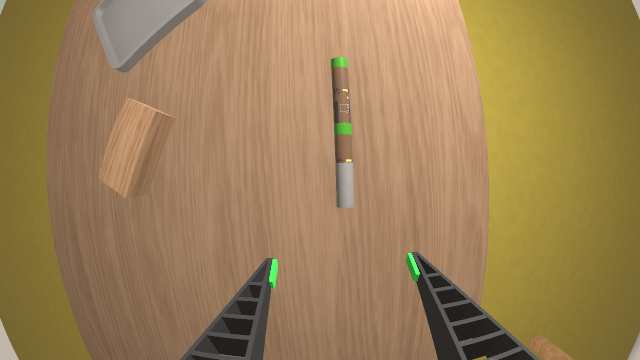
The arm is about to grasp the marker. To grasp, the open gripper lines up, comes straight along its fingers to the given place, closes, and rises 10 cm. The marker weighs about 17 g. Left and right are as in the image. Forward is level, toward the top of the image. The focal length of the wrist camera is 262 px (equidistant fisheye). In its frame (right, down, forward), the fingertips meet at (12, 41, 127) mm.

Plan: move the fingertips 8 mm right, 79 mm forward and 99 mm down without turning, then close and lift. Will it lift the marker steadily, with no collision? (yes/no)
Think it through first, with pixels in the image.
Open fingertips: (304, 133) and (380, 132)
Their height above the table: 22 mm
Way in: clear.
Between the pads: nothing. They close 6 mm short of it.
Answer: no

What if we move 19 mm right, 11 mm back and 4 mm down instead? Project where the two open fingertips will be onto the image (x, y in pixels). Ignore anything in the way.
(315, 279) and (434, 270)

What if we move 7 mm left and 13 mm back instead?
(266, 285) and (392, 281)

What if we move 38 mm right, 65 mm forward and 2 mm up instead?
(355, 130) and (474, 132)

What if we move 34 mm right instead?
(345, 262) and (463, 251)

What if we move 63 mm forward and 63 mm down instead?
(290, 148) and (381, 146)

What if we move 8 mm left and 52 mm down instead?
(278, 237) and (372, 234)

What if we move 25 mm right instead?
(327, 263) and (449, 253)

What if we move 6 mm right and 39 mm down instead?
(296, 242) and (396, 238)
